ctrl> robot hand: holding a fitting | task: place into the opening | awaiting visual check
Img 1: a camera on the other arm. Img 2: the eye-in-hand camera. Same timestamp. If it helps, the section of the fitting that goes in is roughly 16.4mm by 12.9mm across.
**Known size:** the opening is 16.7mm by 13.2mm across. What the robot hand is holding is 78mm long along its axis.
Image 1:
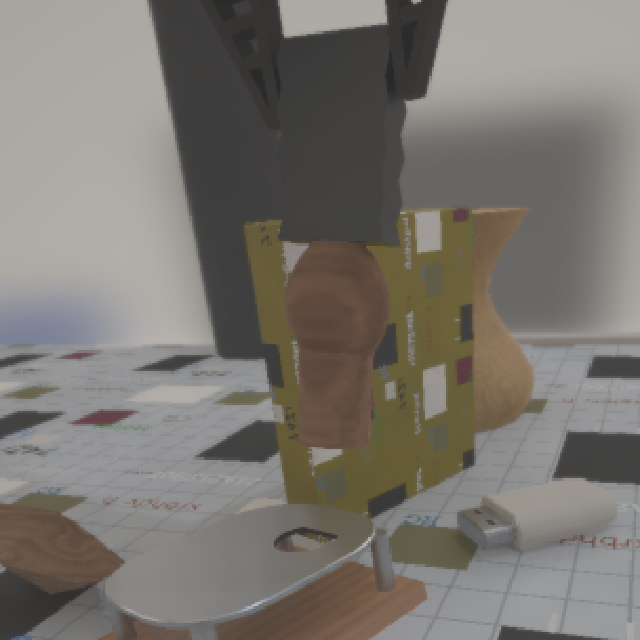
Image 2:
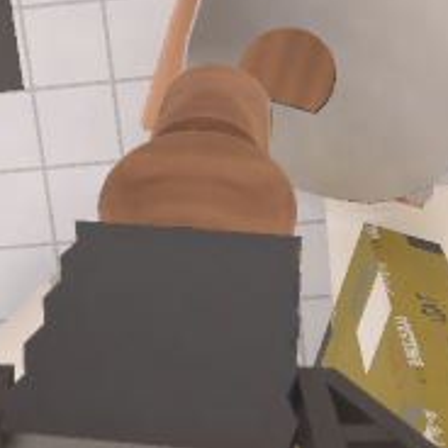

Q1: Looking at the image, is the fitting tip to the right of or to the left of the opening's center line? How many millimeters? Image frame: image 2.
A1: left, 13.0 mm

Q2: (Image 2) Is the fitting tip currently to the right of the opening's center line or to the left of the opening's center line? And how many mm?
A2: left, 13.0 mm

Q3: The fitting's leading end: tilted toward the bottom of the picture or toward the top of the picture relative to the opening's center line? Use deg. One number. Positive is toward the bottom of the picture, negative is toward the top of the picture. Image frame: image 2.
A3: -9

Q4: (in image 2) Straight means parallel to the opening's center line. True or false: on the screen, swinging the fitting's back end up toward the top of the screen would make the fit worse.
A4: False

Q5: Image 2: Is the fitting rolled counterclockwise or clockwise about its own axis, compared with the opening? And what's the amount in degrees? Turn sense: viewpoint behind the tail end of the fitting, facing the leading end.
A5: counterclockwise, 15°

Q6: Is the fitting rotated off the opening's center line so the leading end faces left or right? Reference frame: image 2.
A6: right

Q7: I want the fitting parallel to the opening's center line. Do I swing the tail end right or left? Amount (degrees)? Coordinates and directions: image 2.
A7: right, 7°
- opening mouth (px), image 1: (306, 537)
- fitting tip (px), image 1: (334, 442)
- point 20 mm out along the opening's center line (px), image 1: (290, 462)
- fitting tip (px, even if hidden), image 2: (216, 113)
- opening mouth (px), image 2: (286, 76)
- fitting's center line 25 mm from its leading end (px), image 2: (200, 190)
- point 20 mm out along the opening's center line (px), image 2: (301, 104)
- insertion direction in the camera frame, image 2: [0.00, -0.30, 0.95]
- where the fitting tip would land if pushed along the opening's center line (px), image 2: (209, 78)
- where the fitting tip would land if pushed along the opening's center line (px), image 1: (351, 540)

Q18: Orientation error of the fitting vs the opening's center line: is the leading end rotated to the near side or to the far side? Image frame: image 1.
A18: near side
